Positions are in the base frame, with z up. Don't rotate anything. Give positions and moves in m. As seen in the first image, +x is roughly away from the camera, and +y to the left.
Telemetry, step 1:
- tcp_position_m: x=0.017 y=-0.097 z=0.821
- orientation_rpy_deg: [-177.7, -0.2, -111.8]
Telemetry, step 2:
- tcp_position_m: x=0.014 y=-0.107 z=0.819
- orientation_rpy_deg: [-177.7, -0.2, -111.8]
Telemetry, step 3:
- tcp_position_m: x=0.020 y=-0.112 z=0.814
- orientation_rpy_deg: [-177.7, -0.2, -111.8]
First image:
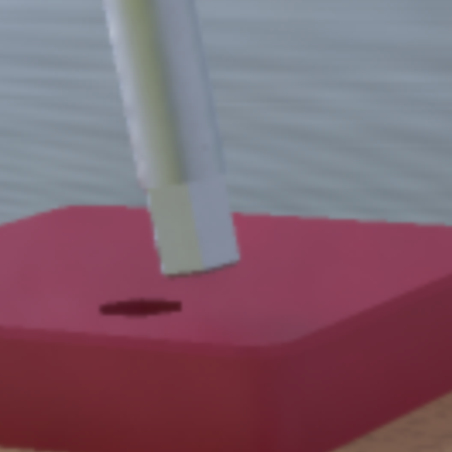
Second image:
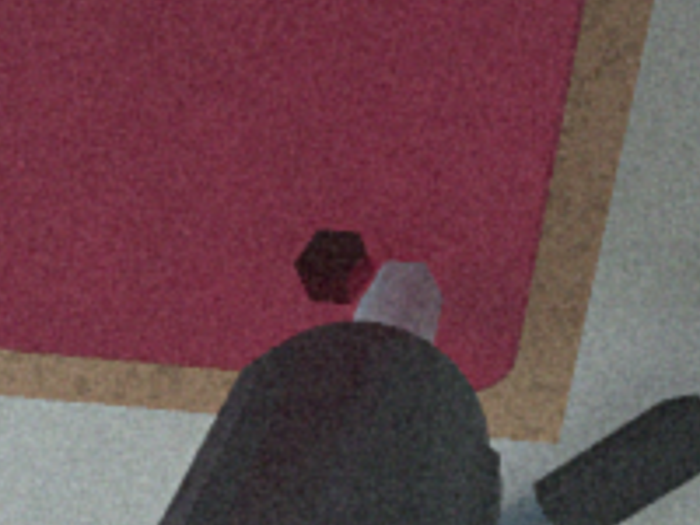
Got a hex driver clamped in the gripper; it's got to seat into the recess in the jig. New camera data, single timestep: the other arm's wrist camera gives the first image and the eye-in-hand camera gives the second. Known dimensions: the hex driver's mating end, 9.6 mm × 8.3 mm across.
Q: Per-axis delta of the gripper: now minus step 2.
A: x=0.006 y=-0.005 z=-0.005

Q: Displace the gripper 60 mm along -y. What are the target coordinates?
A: x=0.020 y=-0.172 z=0.814

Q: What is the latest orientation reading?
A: [-177.7, -0.2, -111.8]
